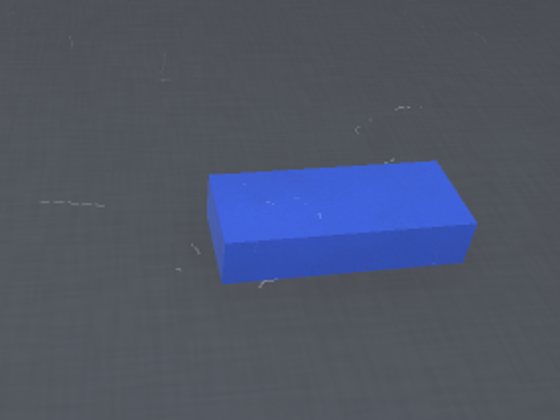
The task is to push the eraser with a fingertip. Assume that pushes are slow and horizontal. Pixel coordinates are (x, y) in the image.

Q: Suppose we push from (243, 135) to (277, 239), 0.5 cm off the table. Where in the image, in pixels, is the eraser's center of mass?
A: (335, 218)

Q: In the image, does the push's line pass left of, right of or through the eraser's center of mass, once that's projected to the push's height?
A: Left of it

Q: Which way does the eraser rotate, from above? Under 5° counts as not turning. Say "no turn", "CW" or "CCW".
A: CCW
